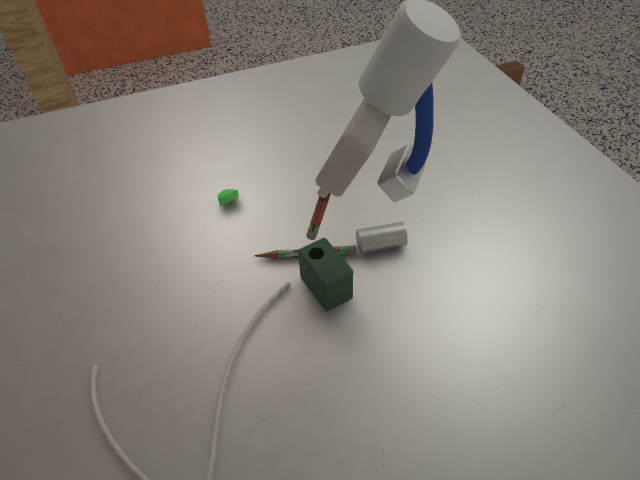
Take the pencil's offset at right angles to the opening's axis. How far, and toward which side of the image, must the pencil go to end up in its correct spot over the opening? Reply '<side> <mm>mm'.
right 4mm
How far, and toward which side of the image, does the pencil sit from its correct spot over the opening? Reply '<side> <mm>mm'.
left 4mm
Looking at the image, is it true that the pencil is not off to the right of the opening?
Yes
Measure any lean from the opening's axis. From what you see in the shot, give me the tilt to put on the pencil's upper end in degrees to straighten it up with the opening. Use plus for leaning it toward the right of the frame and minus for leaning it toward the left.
-16°
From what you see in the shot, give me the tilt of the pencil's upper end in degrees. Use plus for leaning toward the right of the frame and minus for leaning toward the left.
16°
